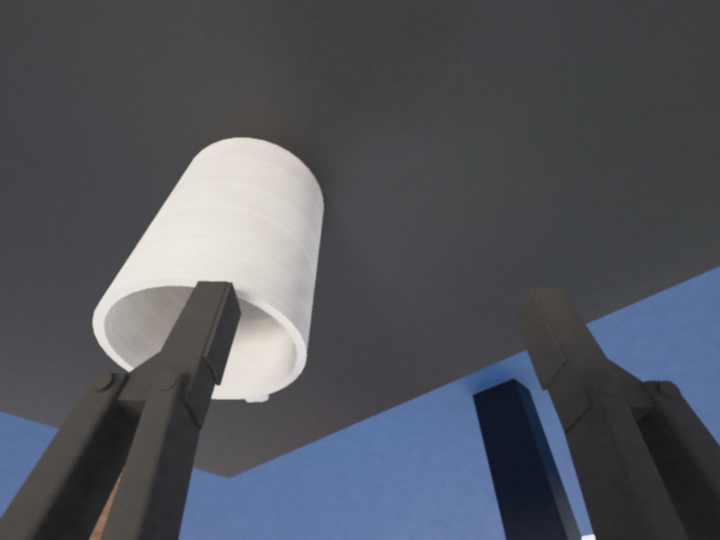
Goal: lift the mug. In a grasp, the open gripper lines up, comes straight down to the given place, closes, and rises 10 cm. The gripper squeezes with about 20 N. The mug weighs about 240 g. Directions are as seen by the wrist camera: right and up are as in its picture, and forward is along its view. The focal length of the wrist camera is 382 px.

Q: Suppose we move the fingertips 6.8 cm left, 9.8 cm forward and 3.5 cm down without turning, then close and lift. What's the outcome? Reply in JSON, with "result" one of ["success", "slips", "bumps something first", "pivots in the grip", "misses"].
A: {"result": "success"}
